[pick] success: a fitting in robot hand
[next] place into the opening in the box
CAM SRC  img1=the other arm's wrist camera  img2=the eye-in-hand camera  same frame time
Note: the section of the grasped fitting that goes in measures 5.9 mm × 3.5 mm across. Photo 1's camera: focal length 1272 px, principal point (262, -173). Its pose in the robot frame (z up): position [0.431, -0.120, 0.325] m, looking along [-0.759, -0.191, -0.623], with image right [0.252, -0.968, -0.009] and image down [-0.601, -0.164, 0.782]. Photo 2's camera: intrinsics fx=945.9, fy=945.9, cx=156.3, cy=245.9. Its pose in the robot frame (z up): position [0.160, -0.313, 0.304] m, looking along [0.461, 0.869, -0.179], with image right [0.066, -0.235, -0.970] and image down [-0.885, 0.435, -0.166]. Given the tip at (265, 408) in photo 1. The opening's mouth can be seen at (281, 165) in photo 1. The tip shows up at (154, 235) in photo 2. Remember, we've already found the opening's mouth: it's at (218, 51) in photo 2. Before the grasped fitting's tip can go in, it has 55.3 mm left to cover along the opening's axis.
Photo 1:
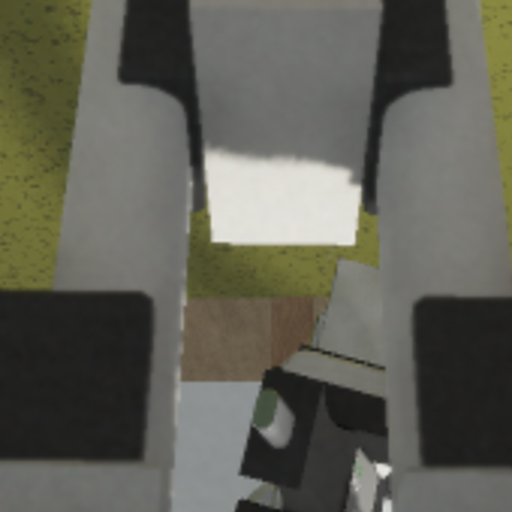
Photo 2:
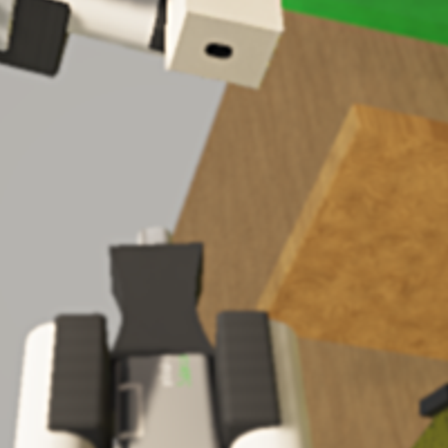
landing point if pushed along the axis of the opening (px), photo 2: (161, 47)
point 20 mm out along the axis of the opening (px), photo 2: (221, 110)
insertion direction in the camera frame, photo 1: [-0.01, -0.64, -0.77]
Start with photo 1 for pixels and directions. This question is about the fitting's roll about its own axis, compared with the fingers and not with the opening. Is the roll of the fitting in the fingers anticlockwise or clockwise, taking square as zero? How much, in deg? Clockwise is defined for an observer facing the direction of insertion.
0 degrees
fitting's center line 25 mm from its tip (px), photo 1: (304, 454)
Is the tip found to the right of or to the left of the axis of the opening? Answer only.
left
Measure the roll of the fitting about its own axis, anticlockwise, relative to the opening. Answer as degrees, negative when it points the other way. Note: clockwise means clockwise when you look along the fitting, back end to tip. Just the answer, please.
15
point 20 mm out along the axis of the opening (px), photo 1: (281, 231)
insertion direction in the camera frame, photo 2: [0.02, -0.74, 0.68]
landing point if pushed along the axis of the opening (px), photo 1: (261, 266)
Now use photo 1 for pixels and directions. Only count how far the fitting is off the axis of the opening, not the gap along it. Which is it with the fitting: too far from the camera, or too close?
Too close to the camera, 12.2 mm.
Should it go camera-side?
No.
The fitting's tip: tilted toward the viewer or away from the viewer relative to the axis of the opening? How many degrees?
1 degree away
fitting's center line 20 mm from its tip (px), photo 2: (158, 304)
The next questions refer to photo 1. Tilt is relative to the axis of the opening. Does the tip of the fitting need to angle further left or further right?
Further right
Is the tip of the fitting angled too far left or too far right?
Too far left
